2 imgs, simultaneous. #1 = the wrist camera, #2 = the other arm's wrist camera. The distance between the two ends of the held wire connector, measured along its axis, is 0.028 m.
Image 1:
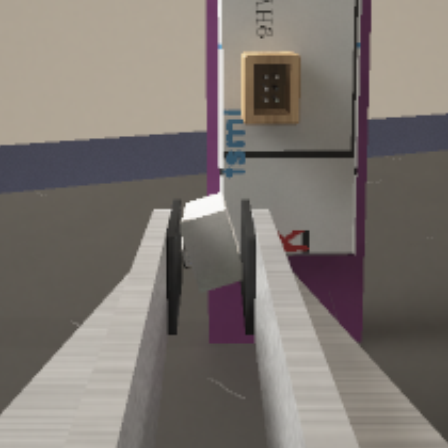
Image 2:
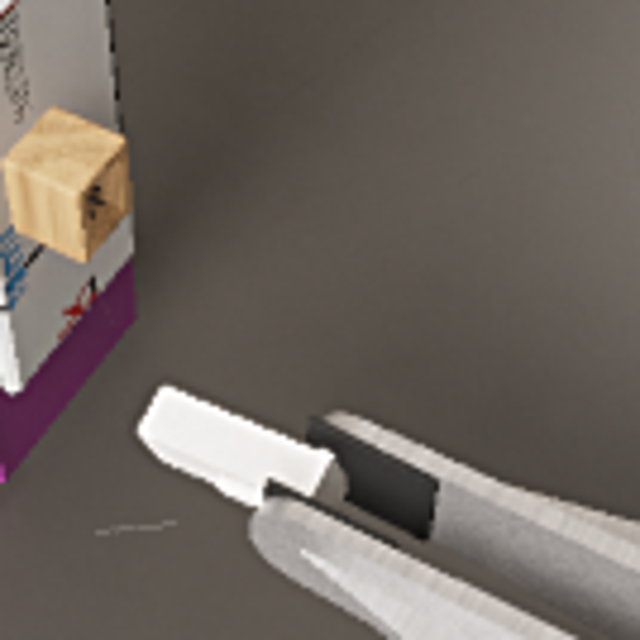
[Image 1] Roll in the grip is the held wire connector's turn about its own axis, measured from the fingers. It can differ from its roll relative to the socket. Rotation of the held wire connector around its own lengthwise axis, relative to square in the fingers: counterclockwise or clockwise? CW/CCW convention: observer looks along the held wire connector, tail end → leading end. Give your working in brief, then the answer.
Across its leading end, its midline runs from [194, 227] to [229, 216]
Square in the fingers, that would run from [193, 222] to [230, 222]
So it's rolled about 17° counterclockwise
=> Counterclockwise
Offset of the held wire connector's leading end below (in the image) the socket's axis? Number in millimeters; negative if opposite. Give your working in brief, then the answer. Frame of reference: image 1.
Leading end at [211, 222], socket at [272, 89]
Gap along the axis ≈ 15.8 mm
Pushed straight in, it lands at [211, 203]
Its miss has a component of 113.7 px down in the image
Scale that way ≈ 4.5 px/mm
Offset = 113.7 / 4.5 = 25.3 mm
=> 25.3
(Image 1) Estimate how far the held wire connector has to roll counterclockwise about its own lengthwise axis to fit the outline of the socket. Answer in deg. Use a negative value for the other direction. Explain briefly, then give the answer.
Across its leading end, its midline runs from [194, 227] to [229, 216]
Matched to the socket, that would run from [193, 222] to [230, 222]
So it's rolled about 17° counterclockwise
=> -17
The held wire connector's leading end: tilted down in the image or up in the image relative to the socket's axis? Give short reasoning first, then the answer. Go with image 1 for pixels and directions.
Leading end at [211, 222]
20 mm back along its center line: [212, 242]
If it were straight, that would be at [212, 253]
The difference has a component of 10.7 px up in the image
At about 5.55 px/mm, that's 10.7 / 5.55 = 1.9 mm
Its tail end leans asin(1.9 / 20) = 5° that way, so its leading end points down in the image
=> Down
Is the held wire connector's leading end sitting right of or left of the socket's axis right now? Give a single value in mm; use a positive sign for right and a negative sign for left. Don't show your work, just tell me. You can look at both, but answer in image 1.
-13.0
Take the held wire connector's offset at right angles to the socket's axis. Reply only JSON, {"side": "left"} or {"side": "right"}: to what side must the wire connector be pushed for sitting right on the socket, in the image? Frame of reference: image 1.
{"side": "right"}
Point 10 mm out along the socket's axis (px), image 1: [276, 93]
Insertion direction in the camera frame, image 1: [0.00, -0.17, 0.99]
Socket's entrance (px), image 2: [106, 202]
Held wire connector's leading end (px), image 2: [160, 421]
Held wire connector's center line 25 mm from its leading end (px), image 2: [312, 488]
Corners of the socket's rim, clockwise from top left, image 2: [119, 157], [125, 208], [93, 246], [86, 195]
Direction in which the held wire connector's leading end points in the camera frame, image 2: [-0.87, -0.33, 0.36]
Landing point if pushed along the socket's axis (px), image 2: [67, 375]
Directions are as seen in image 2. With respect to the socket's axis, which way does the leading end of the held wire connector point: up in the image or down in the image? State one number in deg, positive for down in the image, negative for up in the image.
3
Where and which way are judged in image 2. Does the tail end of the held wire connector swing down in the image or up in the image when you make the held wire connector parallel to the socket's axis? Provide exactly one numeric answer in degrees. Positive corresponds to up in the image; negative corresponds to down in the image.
-3
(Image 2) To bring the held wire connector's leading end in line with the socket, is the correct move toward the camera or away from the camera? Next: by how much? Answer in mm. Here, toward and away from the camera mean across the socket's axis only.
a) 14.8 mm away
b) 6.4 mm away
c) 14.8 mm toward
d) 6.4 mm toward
c
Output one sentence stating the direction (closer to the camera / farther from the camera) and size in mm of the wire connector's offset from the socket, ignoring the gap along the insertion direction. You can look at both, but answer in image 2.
The wire connector is 14.8 mm farther from the camera.
